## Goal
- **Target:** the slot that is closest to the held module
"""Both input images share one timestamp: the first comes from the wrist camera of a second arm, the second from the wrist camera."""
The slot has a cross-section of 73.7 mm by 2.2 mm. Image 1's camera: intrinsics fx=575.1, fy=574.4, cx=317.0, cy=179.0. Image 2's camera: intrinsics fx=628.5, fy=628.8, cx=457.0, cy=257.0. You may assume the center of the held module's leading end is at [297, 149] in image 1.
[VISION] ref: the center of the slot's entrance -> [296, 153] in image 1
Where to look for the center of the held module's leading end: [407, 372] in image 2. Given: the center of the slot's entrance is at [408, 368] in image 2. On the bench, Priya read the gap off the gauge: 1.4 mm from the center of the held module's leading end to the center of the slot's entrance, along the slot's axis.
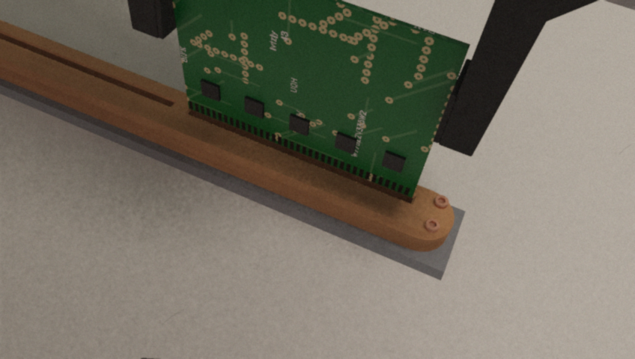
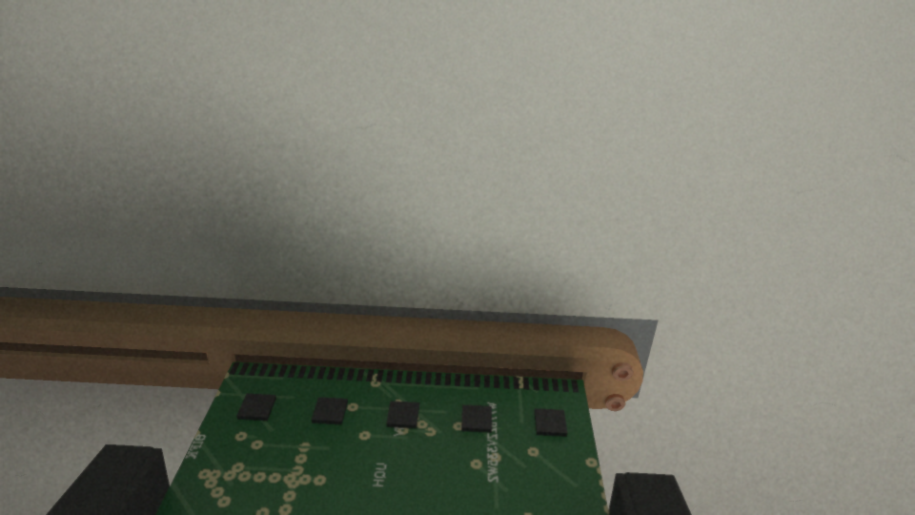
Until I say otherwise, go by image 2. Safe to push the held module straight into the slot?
Yes. It's lined up and straight, so slide it straight in.
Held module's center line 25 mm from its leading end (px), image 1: [301, 90]
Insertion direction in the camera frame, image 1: [-0.08, 0.58, 0.81]
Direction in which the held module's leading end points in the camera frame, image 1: [-0.08, 0.58, 0.81]
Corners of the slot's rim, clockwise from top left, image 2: [238, 356], [579, 373], [577, 381], [239, 364]
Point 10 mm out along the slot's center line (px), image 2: [403, 403]
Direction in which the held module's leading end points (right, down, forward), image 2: [0.04, -0.53, 0.85]
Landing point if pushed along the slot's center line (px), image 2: [408, 368]
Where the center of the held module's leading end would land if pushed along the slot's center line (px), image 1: [297, 153]
